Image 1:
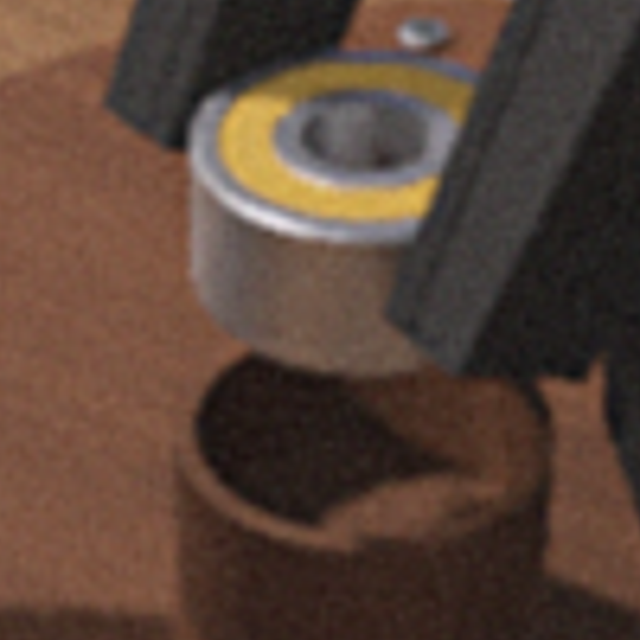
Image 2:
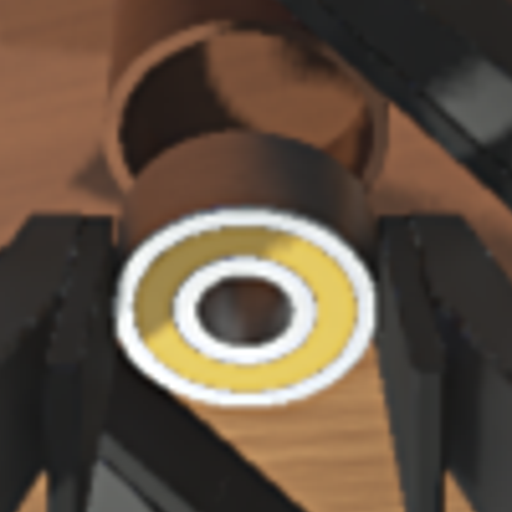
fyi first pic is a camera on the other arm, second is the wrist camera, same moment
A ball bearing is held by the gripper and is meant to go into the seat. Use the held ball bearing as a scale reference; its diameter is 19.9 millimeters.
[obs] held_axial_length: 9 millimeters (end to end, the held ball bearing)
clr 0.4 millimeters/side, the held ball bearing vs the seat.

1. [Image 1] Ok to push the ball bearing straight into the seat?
Yes. It's lined up and straight, so guide it straight in.

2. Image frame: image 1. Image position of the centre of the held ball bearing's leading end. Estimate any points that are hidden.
(365, 270)

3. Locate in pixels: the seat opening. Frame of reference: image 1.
(364, 425)

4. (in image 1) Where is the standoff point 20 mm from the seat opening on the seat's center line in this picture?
(368, 144)

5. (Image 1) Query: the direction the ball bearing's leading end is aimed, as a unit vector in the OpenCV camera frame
[0.00, 0.82, 0.57]

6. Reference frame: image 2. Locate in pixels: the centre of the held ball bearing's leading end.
(246, 232)

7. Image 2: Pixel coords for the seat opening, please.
(246, 138)

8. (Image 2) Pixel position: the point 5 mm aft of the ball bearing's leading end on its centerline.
(245, 275)

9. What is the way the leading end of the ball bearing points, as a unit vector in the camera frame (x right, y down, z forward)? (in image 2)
[0.01, -0.64, 0.77]

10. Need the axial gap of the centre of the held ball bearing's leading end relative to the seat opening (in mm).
12 mm

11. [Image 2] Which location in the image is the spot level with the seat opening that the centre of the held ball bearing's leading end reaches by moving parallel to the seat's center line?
(248, 140)

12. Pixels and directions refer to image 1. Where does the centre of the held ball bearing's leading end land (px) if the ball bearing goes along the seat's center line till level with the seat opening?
(362, 428)
